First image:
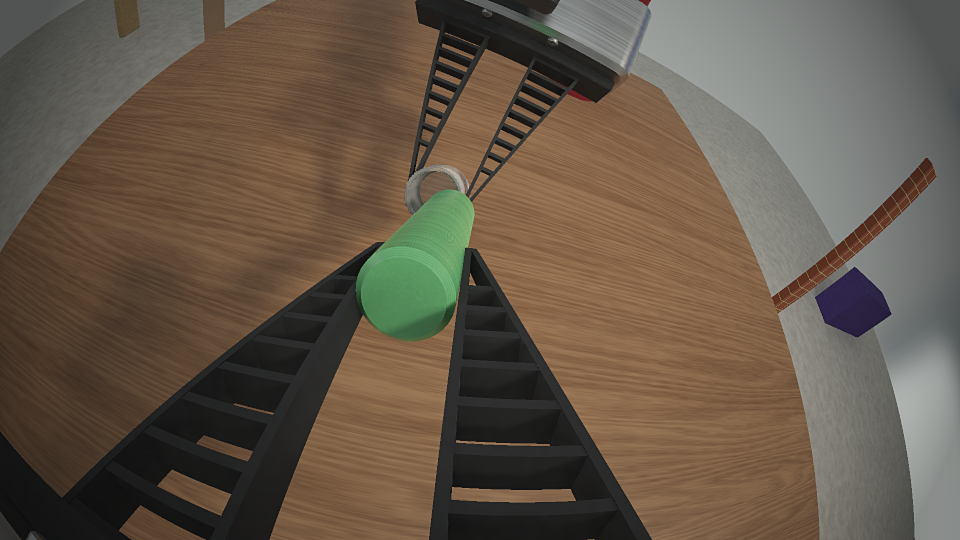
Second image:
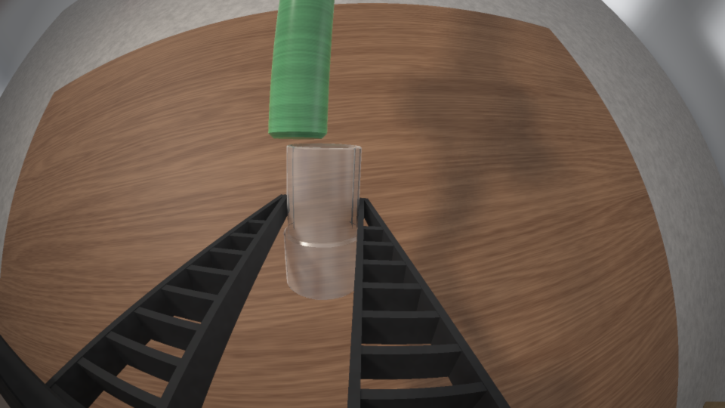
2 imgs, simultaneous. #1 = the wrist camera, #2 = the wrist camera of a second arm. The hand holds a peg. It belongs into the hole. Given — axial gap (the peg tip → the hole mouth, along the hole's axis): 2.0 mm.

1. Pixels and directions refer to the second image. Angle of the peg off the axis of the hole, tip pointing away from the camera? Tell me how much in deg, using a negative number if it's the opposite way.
-5
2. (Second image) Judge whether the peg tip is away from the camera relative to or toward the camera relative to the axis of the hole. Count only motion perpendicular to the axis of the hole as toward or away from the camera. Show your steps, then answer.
Tip at (297, 138), hole at (324, 145)
Gap along the axis ≈ 2.0 mm
Pushed straight in, it lands at (297, 144)
Its miss has a component of 1.0 px away from the camera
Scale that way ≈ 0.19 px/mm
Offset = 1.0 / 0.19 = 5.3 mm
Answer: away
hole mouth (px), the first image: (432, 195)
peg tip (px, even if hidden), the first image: (450, 213)
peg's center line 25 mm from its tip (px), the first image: (442, 226)
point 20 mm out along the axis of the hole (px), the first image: (425, 199)
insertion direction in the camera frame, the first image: [0.00, -0.26, 0.97]
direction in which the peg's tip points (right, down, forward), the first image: [0.03, -0.34, 0.94]
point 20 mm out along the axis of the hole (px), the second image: (326, 83)
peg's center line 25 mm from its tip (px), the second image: (301, 67)
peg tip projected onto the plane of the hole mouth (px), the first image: (450, 212)
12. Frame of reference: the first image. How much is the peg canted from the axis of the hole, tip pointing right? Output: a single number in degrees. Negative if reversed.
1
